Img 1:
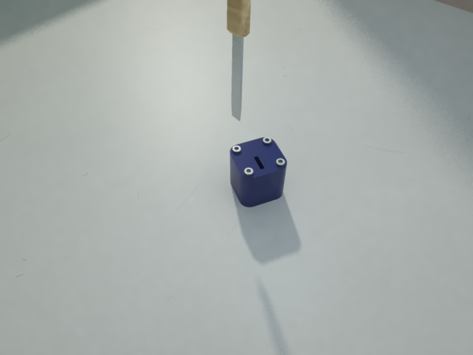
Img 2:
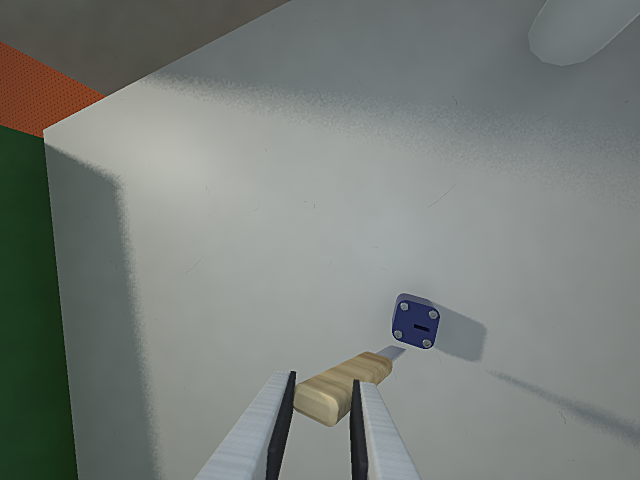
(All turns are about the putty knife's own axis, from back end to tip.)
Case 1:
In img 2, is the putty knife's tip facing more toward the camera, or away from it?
Away

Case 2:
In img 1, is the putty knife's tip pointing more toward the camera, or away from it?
Away

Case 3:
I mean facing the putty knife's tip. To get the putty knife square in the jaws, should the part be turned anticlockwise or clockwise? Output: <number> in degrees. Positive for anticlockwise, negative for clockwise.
-4
